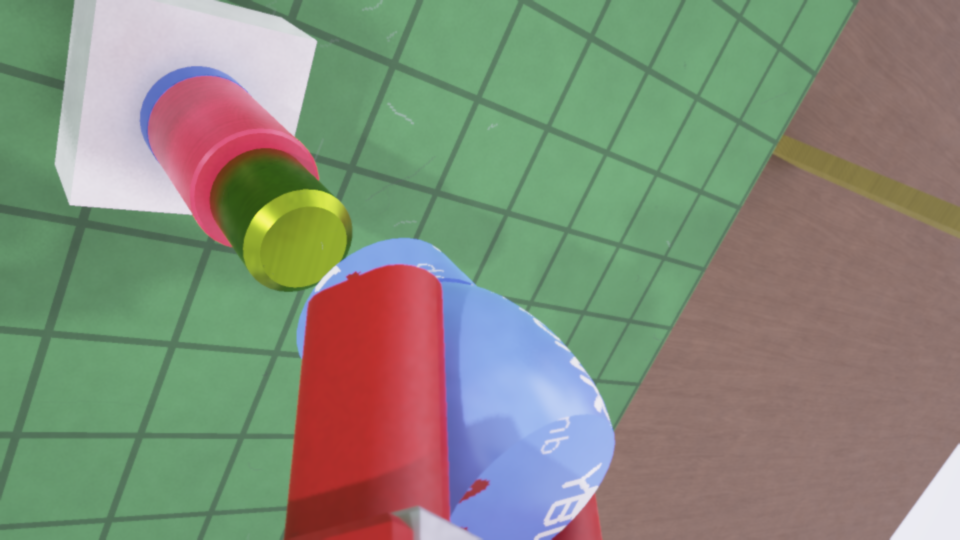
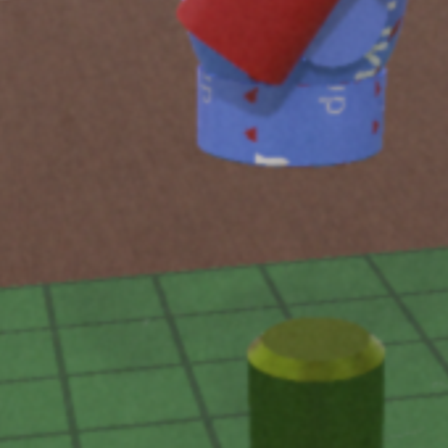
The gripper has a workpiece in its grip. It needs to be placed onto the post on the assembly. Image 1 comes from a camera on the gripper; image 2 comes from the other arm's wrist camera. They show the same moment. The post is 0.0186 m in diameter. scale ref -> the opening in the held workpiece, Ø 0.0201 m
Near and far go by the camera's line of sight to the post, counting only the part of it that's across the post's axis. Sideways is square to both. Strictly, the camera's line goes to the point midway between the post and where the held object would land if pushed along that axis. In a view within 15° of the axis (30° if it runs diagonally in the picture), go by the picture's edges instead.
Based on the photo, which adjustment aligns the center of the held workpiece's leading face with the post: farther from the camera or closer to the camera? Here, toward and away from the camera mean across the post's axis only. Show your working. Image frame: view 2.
View 2: leading end at (289, 145), post at (315, 338)
View 1: leading end at (379, 313), post at (304, 247)
Let g be the gap along the axis, d the offset away from view 2's camera, and s the offset to the right in view 2
s ≈ -3.3 mm
In view 2 it looks 24.2 mm out along the axis: 0.91 g + 0.4 d = 24.2
In view 1 it looks 12.7 mm out along the axis: 0.57 g + 0.76 d + 0.31 s = 12.7
Solving: g = 27.8 mm, d = -2.8 mm
Final answer: Farther
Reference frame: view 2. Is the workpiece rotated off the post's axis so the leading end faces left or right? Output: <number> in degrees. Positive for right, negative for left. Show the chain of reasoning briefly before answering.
Leading end at (289, 145)
10 mm back along its center line: (291, 65)
If it were straight, that would be at (288, 66)
The difference has a component of 3.5 px right
At about 8.15 px/mm, that's 3.5 / 8.15 = 0.4 mm
Its rear end leans asin(0.4 / 10) = 2° that way, so its leading end points left
Final answer: -2
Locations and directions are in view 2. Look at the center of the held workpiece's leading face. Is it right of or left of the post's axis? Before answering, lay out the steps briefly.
Leading end at (289, 145), post at (315, 338)
Gap along the axis ≈ 27.7 mm
Pushed straight on, it lands at (291, 346)
Its miss has a component of 24.5 px left
Scale that way ≈ 7.49 px/mm
Offset = 24.5 / 7.49 = 3.3 mm
Final answer: Left
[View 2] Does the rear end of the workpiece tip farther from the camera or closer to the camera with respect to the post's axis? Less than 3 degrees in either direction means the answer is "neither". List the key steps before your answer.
If it were straight, the workpiece would be seen about 73° from end-on
It's seen about 77° from end-on
Its rear end leans 77 - 73 = 4° farther from the camera, so its leading end points closer to the camera
Final answer: Farther
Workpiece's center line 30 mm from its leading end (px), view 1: (510, 471)
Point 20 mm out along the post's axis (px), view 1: (356, 310)
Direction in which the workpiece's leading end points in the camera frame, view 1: [-0.55, -0.52, 0.65]
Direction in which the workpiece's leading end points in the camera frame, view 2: [0.00, 0.92, 0.38]
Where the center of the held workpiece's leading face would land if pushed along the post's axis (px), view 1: (302, 224)
